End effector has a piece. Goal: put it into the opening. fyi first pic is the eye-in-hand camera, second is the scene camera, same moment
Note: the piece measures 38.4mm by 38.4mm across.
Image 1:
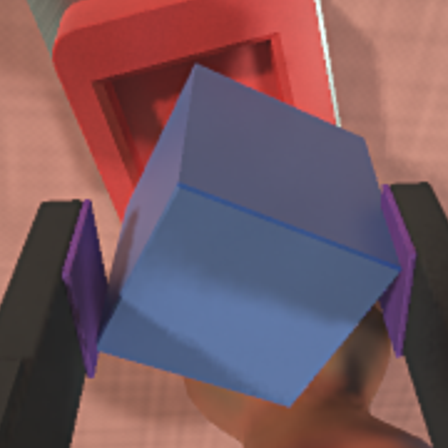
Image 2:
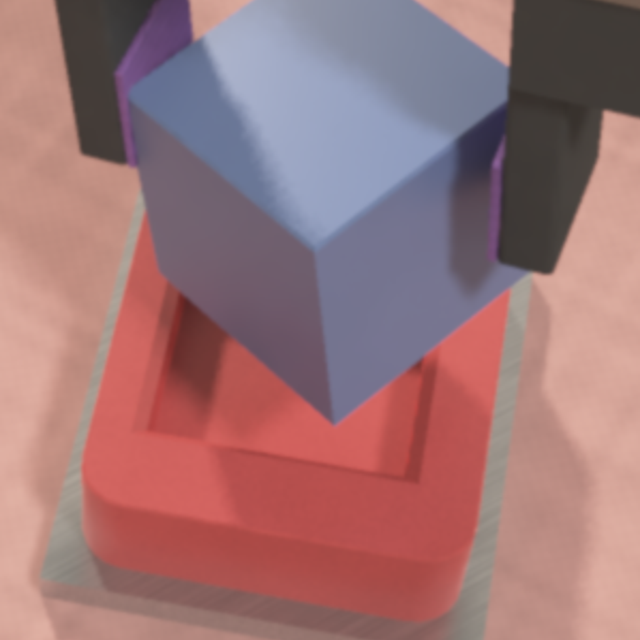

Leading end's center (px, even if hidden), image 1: (242, 172)
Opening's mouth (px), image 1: (210, 138)
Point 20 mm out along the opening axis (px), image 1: (219, 182)
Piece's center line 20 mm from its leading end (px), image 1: (242, 230)
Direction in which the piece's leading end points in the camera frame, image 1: [-0.04, -0.56, 0.83]
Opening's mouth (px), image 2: (297, 340)
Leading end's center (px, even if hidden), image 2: (342, 273)
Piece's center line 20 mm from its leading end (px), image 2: (334, 187)
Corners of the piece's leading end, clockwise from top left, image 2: (163, 274), (350, 134), (527, 272), (334, 424)
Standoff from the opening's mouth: 18.8 mm
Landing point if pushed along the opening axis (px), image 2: (332, 344)
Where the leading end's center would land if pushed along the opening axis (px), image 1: (231, 131)

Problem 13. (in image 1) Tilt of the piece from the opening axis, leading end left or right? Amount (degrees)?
8° right

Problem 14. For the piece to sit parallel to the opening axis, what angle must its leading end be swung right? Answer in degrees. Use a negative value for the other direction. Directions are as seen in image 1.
-8

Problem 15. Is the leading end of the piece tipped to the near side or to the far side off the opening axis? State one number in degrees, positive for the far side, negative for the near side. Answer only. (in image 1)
0

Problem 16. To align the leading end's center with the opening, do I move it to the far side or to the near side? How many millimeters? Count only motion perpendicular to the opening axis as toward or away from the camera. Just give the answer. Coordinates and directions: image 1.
0.6 mm to the far side

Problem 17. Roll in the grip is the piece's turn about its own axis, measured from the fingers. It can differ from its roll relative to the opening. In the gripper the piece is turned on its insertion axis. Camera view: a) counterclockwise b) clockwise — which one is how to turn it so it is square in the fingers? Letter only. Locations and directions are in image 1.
a

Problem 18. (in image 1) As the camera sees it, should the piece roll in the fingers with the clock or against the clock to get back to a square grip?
against the clock

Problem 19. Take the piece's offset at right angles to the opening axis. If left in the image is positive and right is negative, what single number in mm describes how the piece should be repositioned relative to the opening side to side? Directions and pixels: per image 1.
+5.4 mm

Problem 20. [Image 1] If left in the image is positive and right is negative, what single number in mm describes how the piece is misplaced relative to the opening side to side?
-5.4 mm
